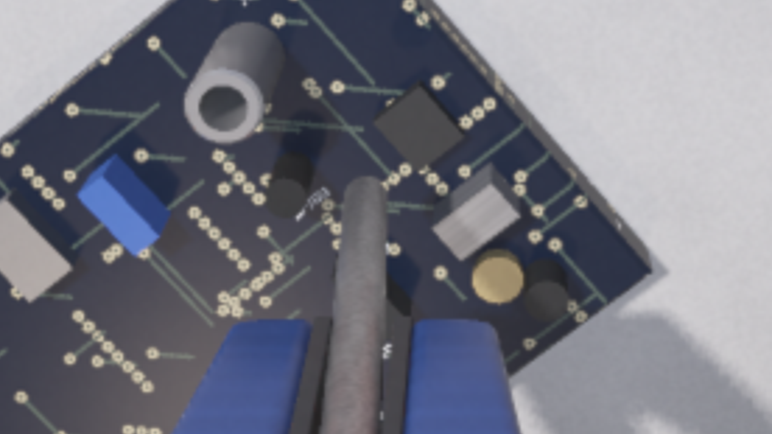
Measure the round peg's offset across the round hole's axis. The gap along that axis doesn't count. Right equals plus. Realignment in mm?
-16.5 mm
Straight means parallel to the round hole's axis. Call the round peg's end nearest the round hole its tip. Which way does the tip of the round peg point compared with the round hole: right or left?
Left
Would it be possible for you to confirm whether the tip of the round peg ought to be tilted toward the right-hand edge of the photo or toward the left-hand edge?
It ought to be tilted toward the right-hand edge.
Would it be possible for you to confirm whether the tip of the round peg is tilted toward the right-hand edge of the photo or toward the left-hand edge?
It is tilted toward the left-hand edge.
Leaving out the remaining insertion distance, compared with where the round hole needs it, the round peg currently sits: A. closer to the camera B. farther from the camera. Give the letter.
B
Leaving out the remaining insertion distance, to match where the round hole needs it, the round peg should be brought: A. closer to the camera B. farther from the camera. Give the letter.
A
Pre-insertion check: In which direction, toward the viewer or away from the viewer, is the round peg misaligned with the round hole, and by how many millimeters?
Away from the viewer, 4.0 mm
